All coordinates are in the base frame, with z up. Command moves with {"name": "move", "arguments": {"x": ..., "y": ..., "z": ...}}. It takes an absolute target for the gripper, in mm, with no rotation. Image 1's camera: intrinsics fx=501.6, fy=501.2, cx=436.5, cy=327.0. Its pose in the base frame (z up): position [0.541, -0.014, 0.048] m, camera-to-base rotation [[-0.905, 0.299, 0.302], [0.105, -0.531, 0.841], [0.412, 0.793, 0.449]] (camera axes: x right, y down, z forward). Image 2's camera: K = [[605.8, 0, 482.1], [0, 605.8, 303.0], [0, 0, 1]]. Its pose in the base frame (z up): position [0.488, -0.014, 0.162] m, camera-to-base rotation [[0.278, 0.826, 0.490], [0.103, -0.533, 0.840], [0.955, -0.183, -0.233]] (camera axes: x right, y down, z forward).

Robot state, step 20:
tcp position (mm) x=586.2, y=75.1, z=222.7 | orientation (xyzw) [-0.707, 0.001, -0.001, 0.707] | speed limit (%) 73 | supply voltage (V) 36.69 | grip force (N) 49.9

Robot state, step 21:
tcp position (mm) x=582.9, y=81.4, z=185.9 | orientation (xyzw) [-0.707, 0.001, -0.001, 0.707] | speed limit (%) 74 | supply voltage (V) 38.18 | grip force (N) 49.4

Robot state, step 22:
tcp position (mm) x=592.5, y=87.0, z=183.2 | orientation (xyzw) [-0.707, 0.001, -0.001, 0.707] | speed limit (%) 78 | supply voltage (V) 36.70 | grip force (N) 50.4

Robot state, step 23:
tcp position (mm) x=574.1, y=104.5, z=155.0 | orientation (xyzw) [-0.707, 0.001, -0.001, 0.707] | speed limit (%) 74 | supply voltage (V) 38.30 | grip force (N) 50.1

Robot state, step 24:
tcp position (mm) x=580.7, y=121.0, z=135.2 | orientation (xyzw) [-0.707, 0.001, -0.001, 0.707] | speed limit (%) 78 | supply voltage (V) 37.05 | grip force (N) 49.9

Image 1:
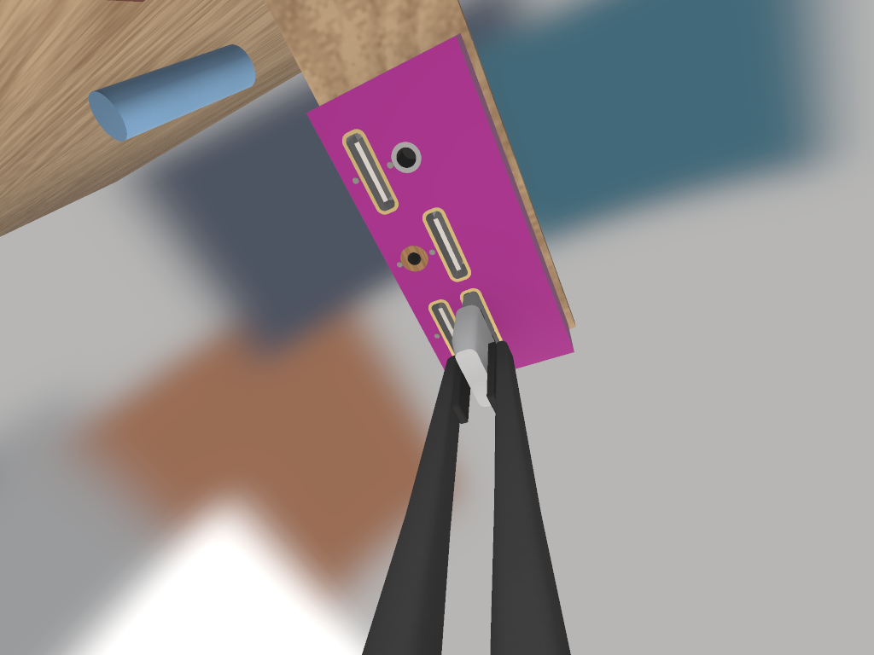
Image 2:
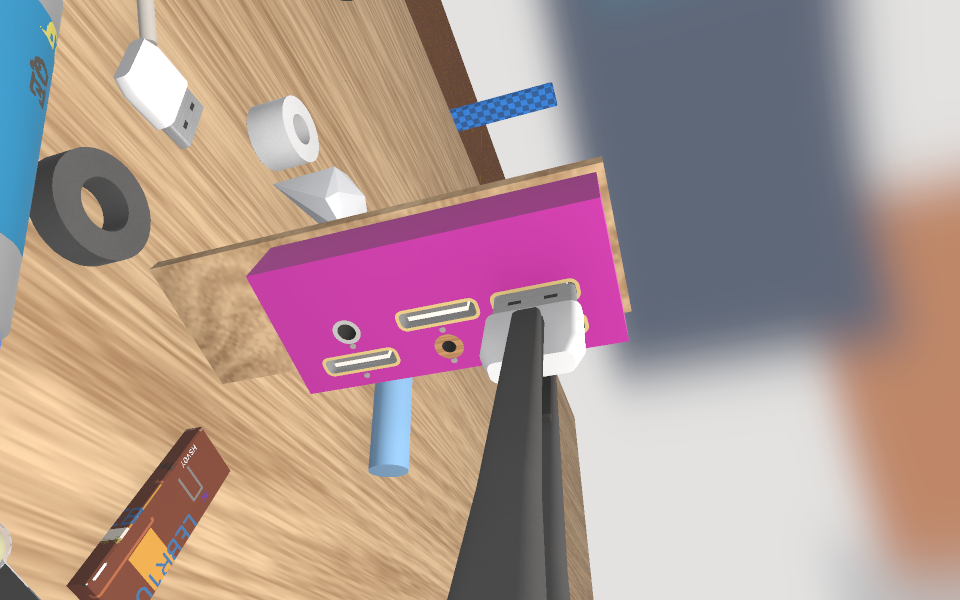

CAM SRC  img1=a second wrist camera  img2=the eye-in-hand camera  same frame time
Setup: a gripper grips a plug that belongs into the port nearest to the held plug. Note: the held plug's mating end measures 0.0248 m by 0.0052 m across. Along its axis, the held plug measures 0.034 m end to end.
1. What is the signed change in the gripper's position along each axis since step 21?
x=-2.2, y=39.6, z=-50.7
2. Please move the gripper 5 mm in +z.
{"name": "move", "arguments": {"x": 580.7, "y": 121.0, "z": 140.2}}
